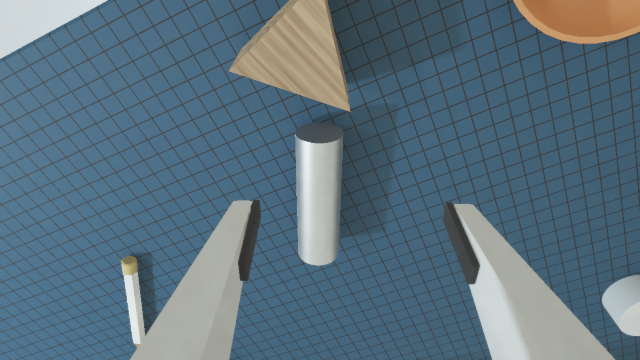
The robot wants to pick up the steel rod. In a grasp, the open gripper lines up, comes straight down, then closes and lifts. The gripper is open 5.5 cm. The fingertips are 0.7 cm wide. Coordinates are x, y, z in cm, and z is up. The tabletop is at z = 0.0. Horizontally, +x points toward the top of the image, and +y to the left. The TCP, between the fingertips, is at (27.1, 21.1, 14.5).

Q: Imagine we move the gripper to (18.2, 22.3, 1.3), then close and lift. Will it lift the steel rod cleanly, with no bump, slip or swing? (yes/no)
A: yes

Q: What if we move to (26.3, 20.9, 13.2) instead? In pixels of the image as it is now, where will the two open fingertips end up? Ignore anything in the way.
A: (275, 203) and (439, 206)

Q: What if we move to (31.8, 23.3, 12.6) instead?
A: (177, 32) and (374, 35)

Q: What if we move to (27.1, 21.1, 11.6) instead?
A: (270, 161) and (424, 163)

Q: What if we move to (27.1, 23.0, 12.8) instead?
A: (210, 178) and (375, 180)

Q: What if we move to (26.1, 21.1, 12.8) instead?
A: (268, 204) and (427, 206)

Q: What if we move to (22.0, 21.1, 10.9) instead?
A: (279, 255) and (406, 257)

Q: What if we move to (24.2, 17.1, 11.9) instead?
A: (379, 231) and (522, 233)

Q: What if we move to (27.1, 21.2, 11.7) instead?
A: (268, 162) and (423, 164)
